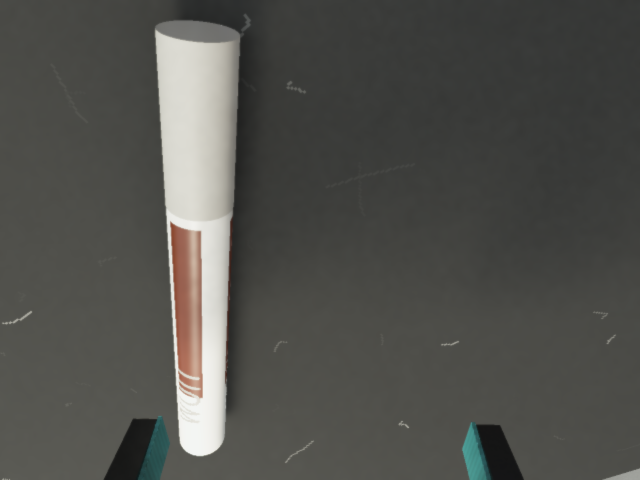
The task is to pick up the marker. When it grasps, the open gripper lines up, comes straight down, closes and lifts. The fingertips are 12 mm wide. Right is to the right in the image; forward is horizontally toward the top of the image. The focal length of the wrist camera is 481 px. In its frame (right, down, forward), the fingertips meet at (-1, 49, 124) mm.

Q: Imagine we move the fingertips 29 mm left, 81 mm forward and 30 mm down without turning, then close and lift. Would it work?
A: Yes.
